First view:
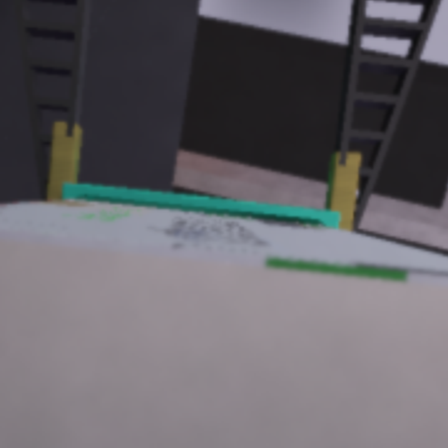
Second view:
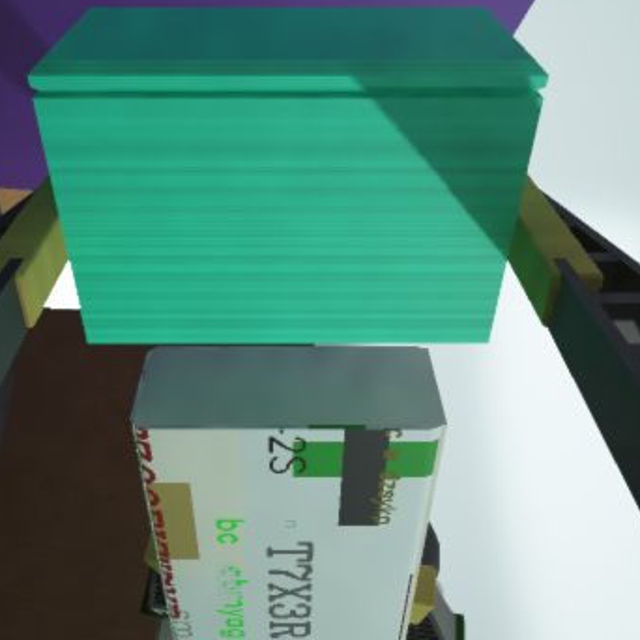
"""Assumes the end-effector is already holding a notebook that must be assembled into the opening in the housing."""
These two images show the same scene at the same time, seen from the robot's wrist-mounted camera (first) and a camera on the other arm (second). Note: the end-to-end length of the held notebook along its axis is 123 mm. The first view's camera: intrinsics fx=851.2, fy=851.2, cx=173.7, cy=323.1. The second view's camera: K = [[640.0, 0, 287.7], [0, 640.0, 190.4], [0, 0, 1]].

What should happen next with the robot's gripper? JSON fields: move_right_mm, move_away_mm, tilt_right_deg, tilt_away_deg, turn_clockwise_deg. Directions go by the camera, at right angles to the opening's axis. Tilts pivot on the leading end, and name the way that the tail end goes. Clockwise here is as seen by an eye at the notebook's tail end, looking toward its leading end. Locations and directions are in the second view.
{"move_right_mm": 0.1, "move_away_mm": -0.4, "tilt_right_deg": 0, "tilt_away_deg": 0, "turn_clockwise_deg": 0}
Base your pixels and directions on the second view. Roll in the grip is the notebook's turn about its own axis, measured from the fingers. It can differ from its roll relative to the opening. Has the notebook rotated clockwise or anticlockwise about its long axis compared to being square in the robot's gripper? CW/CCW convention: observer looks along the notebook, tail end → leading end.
clockwise
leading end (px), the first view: (195, 264)
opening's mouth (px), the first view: (195, 254)
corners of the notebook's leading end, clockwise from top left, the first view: (55, 197), (346, 228), (332, 330), (47, 300)
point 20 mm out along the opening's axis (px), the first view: (195, 260)
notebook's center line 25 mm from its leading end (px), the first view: (196, 275)
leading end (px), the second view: (287, 384)
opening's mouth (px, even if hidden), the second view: (288, 291)
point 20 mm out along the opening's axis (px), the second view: (288, 363)
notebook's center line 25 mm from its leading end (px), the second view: (287, 455)
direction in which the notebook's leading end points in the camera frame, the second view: [0.00, -0.85, -0.52]
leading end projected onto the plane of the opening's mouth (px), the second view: (287, 290)
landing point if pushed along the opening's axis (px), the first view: (194, 255)
